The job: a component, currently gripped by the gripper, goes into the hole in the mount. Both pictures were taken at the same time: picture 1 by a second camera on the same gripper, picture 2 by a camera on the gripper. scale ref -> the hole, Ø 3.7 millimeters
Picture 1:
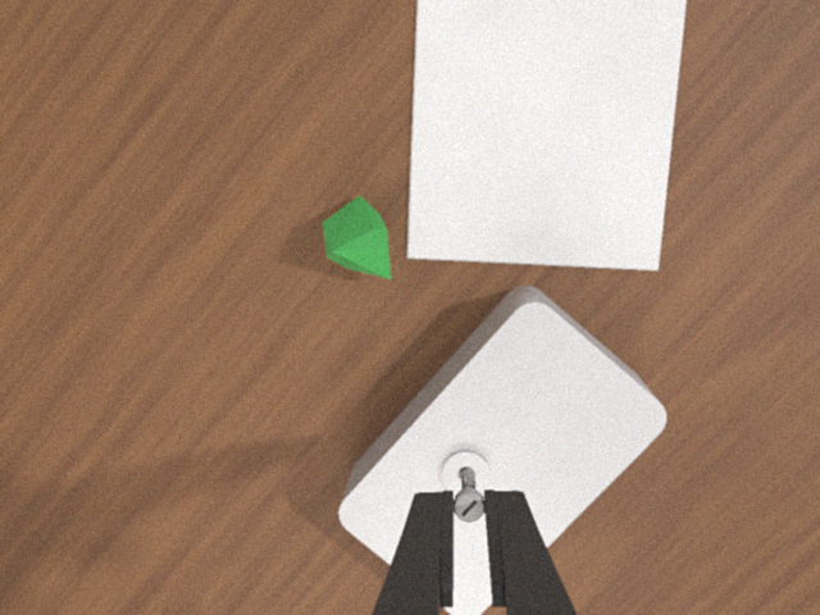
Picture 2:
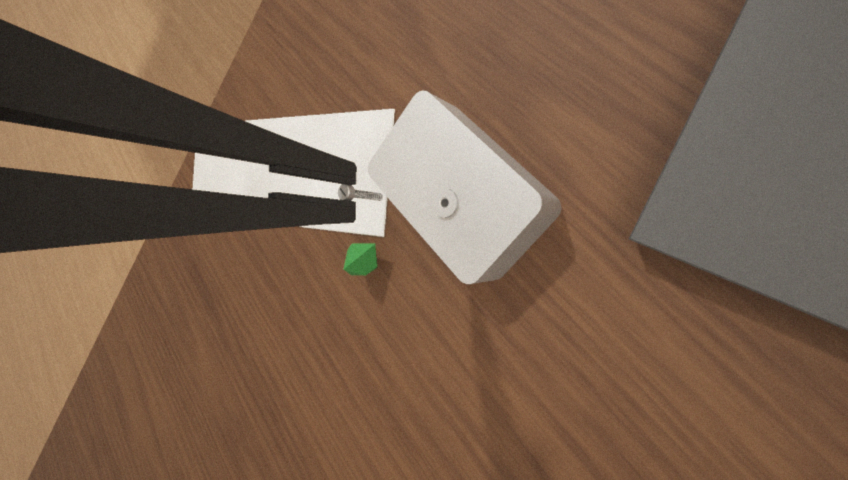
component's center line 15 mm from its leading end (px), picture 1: (469, 502)
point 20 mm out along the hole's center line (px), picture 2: (415, 198)
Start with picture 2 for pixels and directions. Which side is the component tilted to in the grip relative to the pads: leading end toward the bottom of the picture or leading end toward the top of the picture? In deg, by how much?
0 deg
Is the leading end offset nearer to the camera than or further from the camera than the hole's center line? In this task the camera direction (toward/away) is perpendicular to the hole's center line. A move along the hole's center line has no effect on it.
further
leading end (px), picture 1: (468, 475)
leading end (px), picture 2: (380, 196)
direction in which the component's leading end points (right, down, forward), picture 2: [0.61, 0.02, 0.79]
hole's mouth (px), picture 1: (466, 475)
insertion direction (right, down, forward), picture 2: [0.55, 0.02, 0.84]
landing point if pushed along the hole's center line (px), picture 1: (466, 430)
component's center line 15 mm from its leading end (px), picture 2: (349, 193)
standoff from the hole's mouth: 26 mm
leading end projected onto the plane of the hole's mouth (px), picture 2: (420, 202)
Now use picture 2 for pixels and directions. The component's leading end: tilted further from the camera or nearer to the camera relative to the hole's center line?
nearer
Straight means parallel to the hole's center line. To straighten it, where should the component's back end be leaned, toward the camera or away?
It should be leaned toward the camera.
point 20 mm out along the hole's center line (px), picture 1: (467, 512)
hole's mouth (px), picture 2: (443, 202)
